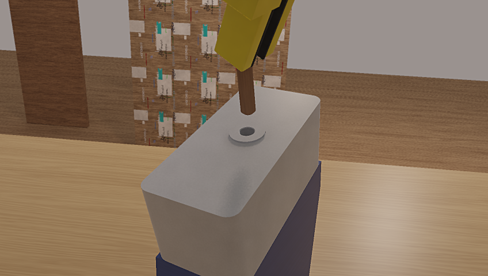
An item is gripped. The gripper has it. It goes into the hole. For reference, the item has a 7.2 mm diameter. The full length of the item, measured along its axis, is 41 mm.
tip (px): (248, 112)
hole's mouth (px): (247, 131)
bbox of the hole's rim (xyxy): [239, 127, 254, 135]
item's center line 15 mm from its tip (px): (245, 84)
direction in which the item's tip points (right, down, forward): [0.08, 0.82, 0.56]
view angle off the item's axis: 59°
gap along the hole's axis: 10.7 mm
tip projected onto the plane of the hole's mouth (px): (249, 131)
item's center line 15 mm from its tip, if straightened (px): (246, 84)
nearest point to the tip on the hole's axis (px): (245, 112)
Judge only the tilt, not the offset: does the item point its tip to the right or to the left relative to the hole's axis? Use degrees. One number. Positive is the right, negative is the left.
0
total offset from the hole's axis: 1.5 mm
